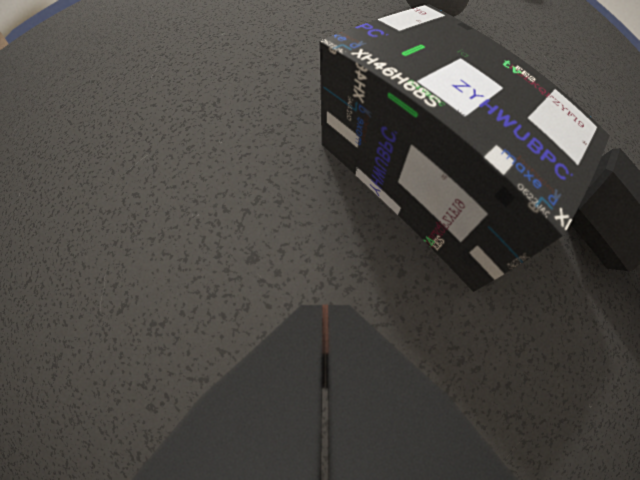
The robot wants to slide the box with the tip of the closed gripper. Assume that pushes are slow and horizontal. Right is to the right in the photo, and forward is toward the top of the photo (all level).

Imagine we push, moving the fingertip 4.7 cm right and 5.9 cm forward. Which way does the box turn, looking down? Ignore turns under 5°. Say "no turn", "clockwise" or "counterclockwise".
no turn

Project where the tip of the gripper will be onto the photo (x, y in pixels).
(441, 164)

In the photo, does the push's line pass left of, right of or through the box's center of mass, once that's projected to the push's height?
Through it
